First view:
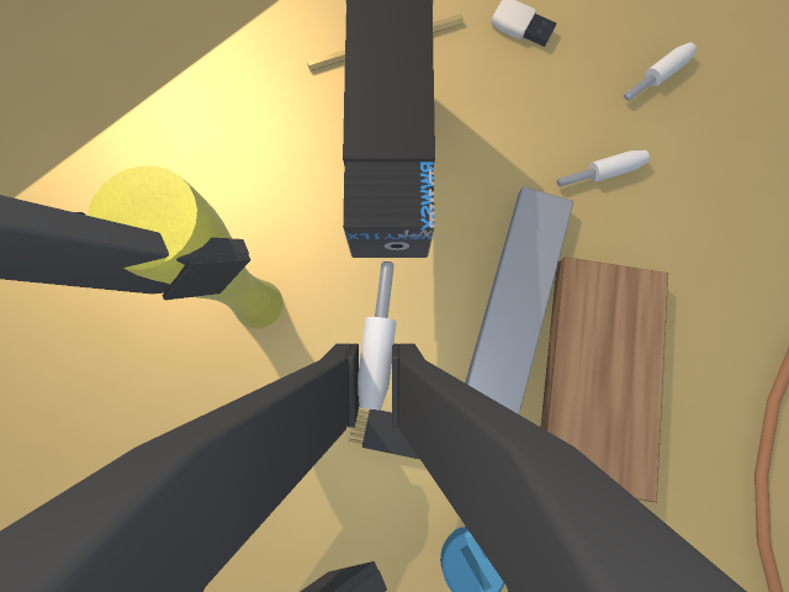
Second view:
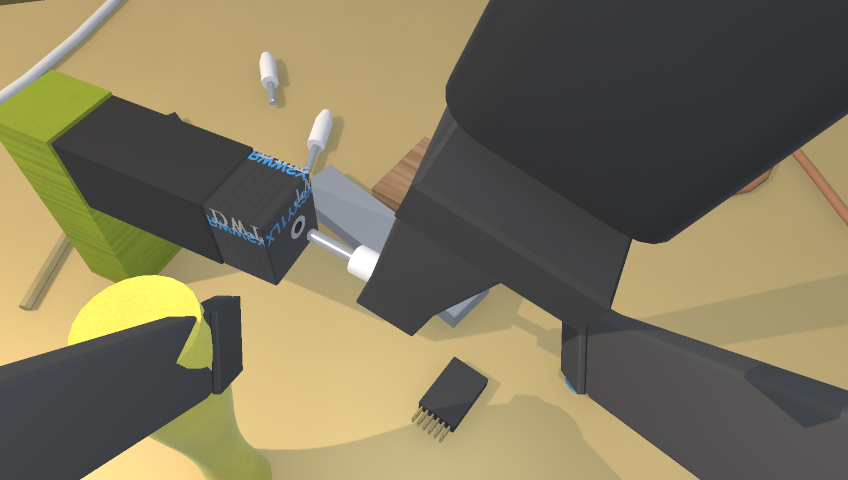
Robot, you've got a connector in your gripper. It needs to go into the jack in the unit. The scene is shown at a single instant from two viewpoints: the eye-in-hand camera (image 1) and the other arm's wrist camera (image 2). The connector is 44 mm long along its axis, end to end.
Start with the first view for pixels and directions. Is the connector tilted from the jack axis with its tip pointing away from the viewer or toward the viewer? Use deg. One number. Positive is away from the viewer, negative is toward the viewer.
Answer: -0.2
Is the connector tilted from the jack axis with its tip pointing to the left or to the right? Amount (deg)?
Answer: Right, 6.6 degrees
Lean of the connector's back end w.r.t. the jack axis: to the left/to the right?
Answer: Left
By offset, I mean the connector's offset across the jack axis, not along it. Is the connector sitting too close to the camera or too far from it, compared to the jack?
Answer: Too close
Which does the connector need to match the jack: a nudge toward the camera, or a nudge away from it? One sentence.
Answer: It needs a nudge away from the camera.
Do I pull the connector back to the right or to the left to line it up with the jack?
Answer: right
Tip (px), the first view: (387, 262)
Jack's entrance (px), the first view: (396, 246)
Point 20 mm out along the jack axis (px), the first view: (396, 308)
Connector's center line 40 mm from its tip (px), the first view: (371, 394)
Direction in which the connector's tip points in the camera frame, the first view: [0.11, -0.97, 0.21]
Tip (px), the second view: (309, 233)
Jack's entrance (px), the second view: (298, 227)
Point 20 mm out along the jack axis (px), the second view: (352, 249)
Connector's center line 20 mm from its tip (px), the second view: (362, 261)
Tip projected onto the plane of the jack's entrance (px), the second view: (292, 226)
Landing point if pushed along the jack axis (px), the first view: (388, 242)
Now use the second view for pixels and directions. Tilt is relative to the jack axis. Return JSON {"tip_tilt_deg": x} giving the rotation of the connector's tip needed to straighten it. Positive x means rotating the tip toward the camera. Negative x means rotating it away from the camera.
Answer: {"tip_tilt_deg": 3.4}
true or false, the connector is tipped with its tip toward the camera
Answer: false
